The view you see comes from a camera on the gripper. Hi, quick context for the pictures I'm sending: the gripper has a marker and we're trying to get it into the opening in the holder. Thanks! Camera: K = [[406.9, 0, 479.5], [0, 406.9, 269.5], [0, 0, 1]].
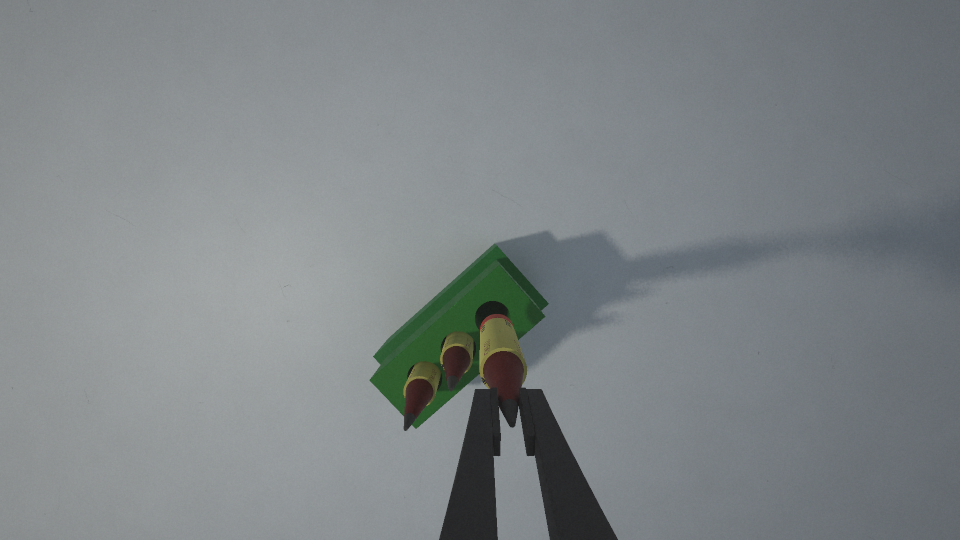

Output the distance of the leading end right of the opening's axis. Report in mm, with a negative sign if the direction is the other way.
1.2
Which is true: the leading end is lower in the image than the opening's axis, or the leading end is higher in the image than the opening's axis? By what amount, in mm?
0.2 mm lower
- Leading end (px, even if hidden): (496, 330)
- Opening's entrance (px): (492, 318)
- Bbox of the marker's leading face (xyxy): [481, 315, 511, 344]
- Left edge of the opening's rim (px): (474, 318)
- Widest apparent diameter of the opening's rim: 36 px
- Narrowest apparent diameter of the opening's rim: 35 px
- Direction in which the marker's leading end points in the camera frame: [0.00, -0.10, 1.00]
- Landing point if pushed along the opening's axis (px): (494, 318)
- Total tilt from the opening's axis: 0 degrees
